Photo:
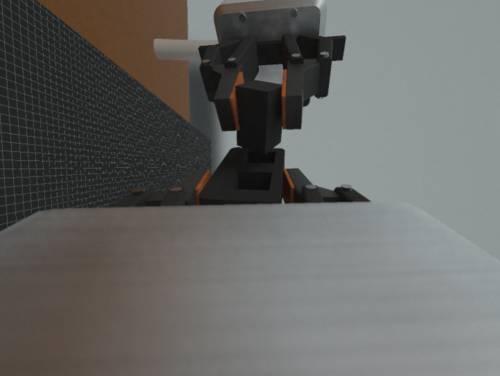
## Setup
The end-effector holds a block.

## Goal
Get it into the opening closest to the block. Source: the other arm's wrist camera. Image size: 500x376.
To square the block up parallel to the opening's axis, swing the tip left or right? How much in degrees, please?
right, 3.3 degrees
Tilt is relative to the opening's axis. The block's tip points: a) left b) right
a
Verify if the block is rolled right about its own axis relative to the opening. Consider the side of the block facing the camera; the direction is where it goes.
no
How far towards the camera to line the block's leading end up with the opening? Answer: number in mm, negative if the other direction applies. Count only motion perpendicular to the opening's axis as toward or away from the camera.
-10
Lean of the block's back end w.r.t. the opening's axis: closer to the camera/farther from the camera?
closer
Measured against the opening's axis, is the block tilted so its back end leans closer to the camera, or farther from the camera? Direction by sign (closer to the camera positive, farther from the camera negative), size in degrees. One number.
6.8
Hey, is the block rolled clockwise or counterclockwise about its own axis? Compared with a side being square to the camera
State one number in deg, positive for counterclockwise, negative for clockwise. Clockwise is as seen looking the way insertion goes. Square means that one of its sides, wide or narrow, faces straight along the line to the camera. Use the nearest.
-30.8
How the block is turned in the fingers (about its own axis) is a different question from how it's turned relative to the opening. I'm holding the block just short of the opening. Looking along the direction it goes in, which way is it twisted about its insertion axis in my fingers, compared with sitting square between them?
Clockwise
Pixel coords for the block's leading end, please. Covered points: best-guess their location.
[259, 143]
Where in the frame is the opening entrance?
[259, 156]
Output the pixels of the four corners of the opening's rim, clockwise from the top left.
[247, 150], [276, 151], [274, 163], [241, 162]
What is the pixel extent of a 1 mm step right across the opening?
1.6
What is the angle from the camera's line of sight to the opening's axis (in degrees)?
68.2 degrees
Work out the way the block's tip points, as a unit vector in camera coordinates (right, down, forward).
[-0.05, 0.83, 0.56]
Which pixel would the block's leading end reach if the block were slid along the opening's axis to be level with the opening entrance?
[259, 162]
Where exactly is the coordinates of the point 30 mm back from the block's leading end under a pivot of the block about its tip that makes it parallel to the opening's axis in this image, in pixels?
[257, 85]
